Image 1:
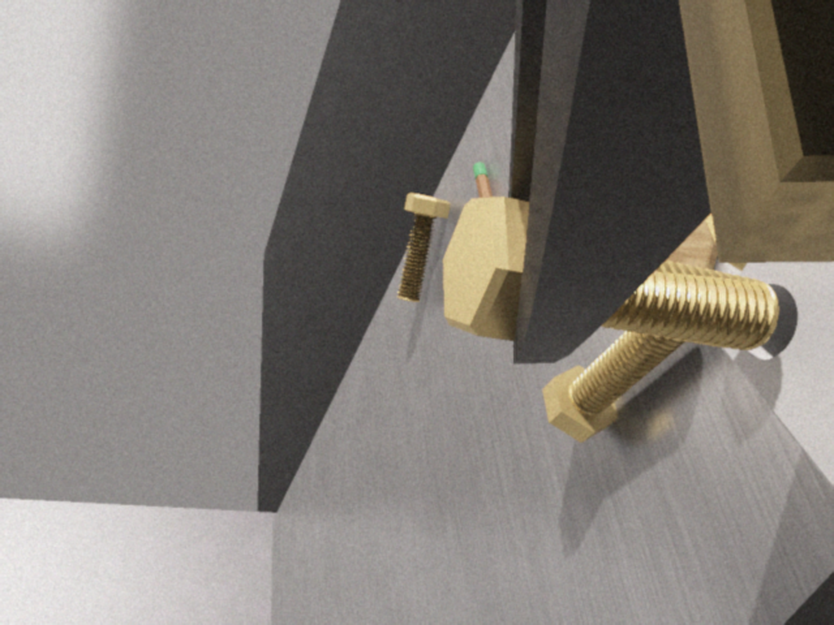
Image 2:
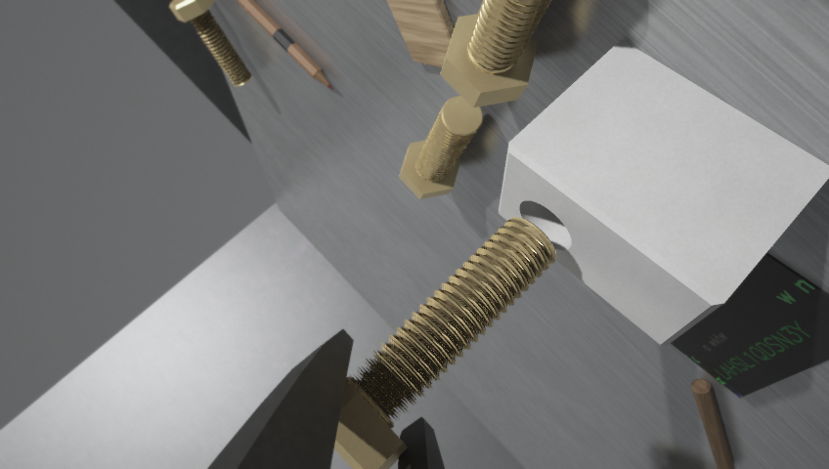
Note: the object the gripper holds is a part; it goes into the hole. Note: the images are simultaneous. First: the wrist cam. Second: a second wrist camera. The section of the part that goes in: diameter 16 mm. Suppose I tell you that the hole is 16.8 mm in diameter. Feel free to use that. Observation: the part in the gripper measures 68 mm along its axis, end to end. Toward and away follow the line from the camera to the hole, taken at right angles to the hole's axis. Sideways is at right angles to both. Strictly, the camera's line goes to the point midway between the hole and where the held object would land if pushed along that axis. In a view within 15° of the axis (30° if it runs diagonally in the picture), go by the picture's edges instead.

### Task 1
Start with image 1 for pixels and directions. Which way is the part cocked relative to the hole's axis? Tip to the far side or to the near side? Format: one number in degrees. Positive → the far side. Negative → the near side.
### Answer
0
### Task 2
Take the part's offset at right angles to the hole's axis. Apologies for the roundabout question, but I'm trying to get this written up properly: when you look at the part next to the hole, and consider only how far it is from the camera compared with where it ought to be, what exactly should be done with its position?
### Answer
Move it farther from the camera
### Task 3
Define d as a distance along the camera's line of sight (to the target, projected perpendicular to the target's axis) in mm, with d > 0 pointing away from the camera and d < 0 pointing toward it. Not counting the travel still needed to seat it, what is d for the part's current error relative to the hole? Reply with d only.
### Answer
-0.9
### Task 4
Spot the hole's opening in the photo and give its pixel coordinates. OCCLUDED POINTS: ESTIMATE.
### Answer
[766, 321]
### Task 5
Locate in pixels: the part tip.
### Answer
[751, 315]
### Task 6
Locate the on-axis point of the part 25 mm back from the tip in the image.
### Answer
[657, 298]
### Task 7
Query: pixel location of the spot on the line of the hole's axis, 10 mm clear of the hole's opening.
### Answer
[731, 314]
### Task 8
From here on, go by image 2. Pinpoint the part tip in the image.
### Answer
[533, 239]
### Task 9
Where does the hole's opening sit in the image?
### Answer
[544, 225]
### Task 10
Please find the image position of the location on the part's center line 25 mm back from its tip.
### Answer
[464, 307]
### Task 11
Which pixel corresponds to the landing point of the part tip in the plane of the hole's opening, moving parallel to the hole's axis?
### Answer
[546, 225]
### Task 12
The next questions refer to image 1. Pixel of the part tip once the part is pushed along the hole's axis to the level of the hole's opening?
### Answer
[770, 319]
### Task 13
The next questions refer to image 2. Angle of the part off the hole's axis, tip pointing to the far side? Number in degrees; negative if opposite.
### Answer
0
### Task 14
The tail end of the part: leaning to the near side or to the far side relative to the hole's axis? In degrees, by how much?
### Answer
0°
